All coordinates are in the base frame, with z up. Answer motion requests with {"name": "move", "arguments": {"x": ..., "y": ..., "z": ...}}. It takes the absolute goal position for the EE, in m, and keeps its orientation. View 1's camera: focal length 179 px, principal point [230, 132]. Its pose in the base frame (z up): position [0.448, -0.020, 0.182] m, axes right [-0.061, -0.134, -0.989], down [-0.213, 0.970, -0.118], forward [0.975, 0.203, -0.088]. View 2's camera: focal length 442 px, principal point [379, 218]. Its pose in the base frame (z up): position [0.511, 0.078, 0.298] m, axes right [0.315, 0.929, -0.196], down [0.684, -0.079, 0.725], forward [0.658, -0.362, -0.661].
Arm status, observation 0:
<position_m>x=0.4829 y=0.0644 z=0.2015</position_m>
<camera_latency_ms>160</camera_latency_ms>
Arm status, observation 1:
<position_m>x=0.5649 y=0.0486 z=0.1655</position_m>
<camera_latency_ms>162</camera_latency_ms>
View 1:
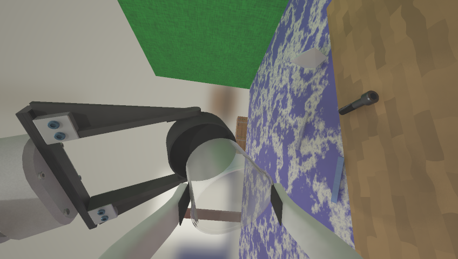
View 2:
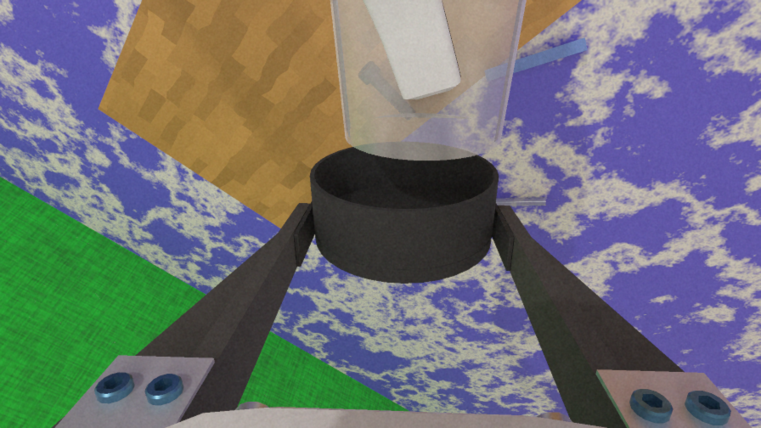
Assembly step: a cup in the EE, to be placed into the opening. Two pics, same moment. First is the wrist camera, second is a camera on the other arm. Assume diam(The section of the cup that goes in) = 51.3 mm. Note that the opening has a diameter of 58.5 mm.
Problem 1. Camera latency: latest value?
162 ms

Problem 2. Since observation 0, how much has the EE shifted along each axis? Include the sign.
x=0.0820 y=-0.0158 z=-0.0360

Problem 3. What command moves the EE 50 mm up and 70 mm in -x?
{"name": "move", "arguments": {"x": 0.4949, "y": 0.0486, "z": 0.2155}}
